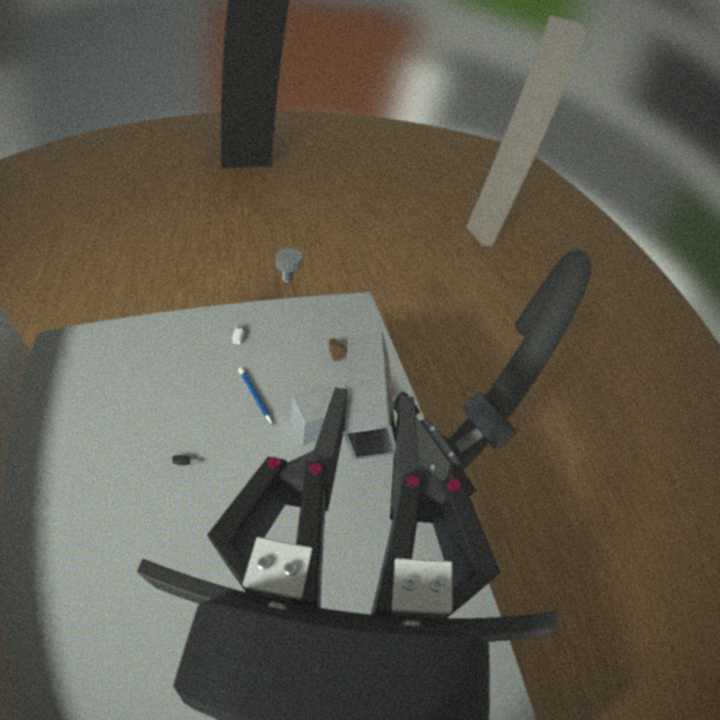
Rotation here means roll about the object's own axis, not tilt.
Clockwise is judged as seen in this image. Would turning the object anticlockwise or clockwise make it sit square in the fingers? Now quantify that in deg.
clockwise, 17 degrees
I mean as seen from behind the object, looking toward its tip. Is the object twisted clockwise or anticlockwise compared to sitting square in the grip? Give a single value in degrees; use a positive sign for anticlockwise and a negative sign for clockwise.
17
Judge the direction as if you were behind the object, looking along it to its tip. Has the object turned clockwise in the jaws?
no
